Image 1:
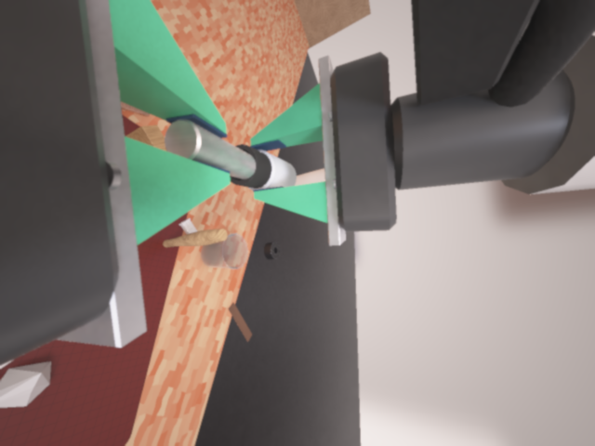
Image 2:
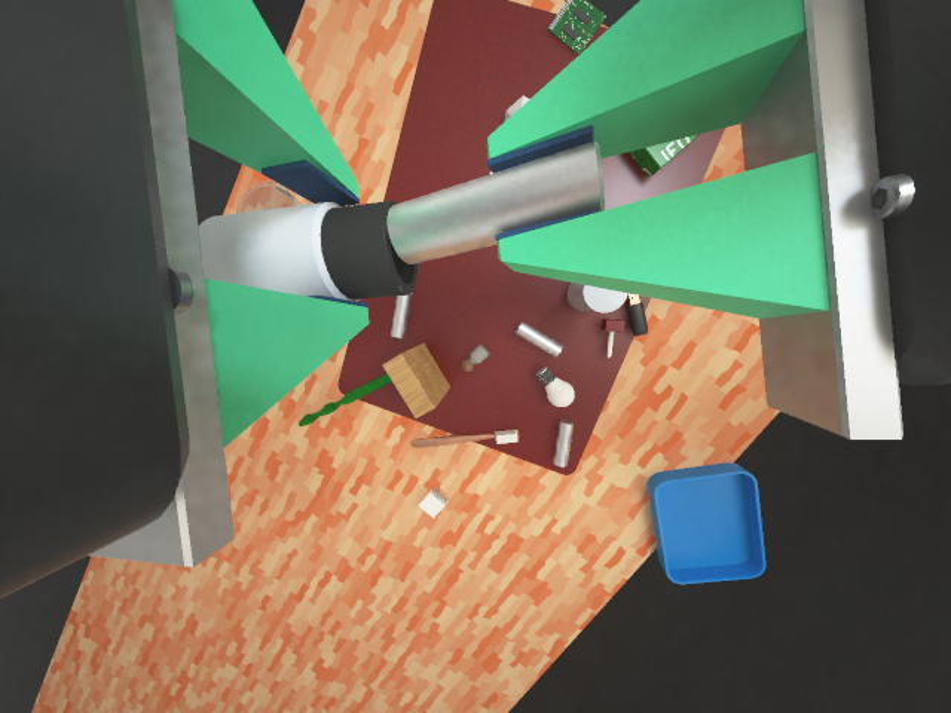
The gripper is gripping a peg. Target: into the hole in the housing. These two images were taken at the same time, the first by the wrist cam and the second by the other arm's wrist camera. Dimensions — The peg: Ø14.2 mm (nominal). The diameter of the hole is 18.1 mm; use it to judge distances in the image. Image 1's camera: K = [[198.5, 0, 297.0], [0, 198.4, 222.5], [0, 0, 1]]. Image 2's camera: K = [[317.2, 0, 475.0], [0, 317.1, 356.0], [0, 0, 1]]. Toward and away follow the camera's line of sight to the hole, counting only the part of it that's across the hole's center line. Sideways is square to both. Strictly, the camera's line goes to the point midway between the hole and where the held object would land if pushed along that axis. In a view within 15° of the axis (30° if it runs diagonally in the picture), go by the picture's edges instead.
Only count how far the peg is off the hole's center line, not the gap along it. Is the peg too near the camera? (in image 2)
Yes

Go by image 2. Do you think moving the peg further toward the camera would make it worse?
Yes
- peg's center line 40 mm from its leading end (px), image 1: (194, 146)
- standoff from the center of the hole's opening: 1.6 mm
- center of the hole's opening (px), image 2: (403, 249)
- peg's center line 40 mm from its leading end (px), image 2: (566, 191)
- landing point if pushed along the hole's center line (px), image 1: (246, 166)
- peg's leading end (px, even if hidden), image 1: (244, 166)
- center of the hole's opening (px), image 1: (239, 164)
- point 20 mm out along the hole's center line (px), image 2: (477, 242)
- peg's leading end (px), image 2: (402, 236)
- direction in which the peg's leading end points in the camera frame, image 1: [0.20, -0.09, 0.98]
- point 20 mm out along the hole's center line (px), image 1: (211, 155)
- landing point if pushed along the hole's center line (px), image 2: (396, 236)

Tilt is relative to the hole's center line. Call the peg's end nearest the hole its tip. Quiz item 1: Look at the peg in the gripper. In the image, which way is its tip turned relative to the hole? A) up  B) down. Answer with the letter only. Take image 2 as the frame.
B

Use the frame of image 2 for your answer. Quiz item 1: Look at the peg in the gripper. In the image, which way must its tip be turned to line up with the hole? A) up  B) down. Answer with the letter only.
A

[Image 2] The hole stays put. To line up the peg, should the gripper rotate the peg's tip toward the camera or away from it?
Rotate the tip 11° toward the camera.
